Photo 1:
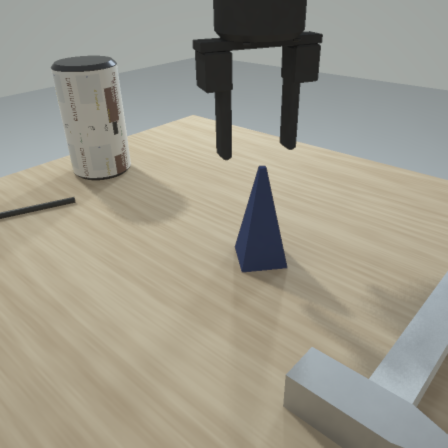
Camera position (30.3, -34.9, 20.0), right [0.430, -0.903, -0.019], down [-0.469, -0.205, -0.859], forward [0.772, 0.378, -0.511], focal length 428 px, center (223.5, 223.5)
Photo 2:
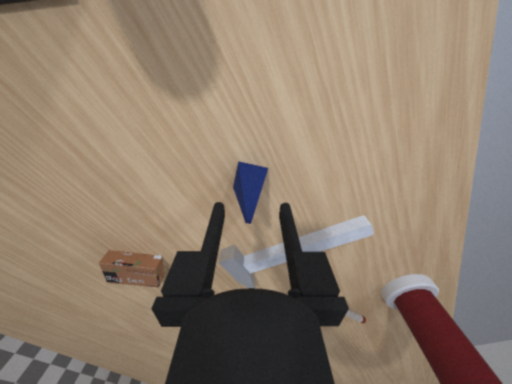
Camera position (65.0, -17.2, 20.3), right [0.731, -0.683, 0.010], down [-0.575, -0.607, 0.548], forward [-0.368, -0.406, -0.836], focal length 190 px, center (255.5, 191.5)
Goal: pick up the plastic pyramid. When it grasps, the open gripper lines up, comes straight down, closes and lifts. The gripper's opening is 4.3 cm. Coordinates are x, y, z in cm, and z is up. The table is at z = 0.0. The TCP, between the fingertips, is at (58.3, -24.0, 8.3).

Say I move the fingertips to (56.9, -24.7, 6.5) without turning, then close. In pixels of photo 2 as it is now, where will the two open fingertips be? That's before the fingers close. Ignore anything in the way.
(223, 210) and (269, 210)

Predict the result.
It's held firmly, and lifts cleanly.
